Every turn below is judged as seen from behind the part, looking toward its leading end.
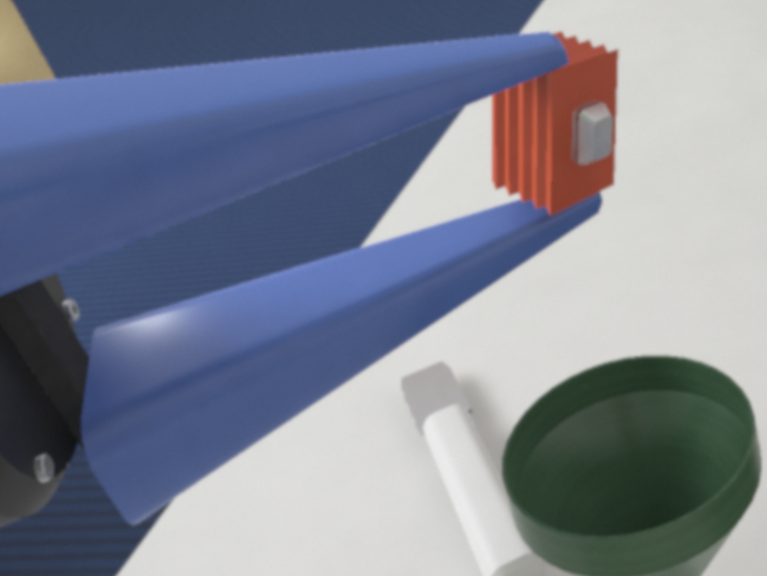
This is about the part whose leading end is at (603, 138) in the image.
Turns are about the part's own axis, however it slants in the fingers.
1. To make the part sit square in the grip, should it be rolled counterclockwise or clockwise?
Clockwise
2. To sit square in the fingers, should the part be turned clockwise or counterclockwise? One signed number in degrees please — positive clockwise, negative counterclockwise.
18
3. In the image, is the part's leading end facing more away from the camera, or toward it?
Toward
